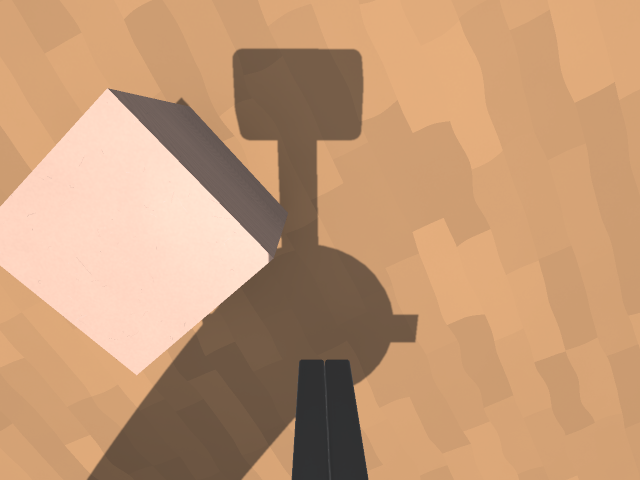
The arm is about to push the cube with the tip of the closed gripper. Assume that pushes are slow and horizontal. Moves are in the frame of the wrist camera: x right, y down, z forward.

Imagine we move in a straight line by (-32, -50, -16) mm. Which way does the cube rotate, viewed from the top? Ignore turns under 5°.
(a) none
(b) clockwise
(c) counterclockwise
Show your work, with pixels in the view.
The push goes from (323, 384) to (222, 245).
In the view, it goes mostly up.
The center of mass is at (166, 223). Projected to the push's height, it's at (158, 228).
The push's line passes right of the center of mass.
Pushing up, right of the center of mass, turns it counterclockwise.
Answer: c

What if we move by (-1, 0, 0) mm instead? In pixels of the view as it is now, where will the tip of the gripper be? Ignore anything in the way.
(321, 384)

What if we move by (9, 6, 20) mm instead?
(345, 379)

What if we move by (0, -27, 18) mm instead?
(323, 299)

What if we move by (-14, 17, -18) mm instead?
(277, 465)

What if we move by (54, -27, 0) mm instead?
(473, 309)
